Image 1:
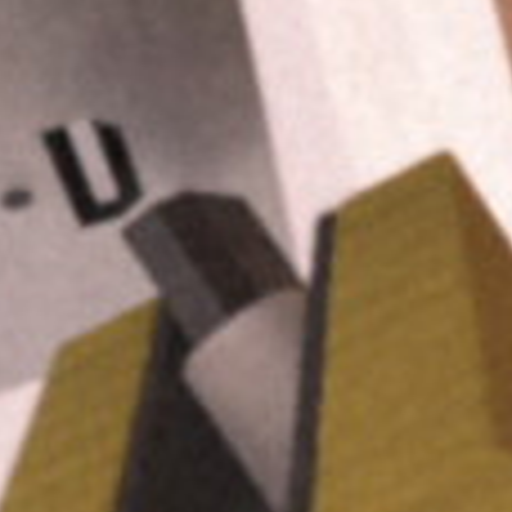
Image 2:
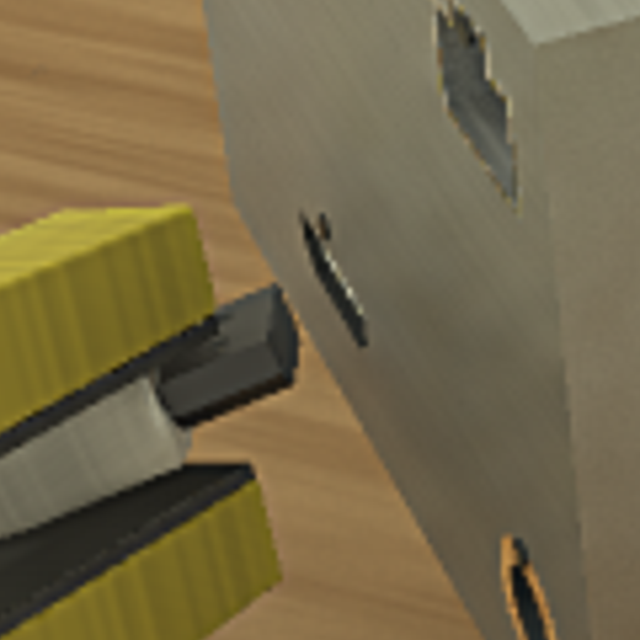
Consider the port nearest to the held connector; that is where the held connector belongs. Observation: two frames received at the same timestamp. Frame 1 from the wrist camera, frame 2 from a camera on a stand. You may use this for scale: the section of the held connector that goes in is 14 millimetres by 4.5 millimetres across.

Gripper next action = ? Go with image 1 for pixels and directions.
Swing the held connector's rear end 17° left and 11° to the near side, pivoting on its tip. Twist it 22° clockwise, as seen from its rear end. Move the held connector 4.8 mm left and 1.9 mm to the near side. Then guide it straight in.
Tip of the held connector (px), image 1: [187, 211]
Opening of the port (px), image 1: [96, 172]
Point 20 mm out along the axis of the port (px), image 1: [177, 463]
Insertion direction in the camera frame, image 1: [-0.32, -0.80, 0.50]
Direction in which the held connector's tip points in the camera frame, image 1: [-0.58, -0.77, 0.26]
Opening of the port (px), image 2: [334, 285]
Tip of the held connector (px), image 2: [286, 336]
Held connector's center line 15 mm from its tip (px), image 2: [98, 415]
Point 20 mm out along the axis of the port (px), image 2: [65, 363]
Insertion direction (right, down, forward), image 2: [0.93, -0.26, 0.25]
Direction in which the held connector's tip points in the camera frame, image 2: [0.92, -0.39, -0.09]
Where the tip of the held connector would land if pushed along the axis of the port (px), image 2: [332, 323]
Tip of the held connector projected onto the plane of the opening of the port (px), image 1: [173, 164]
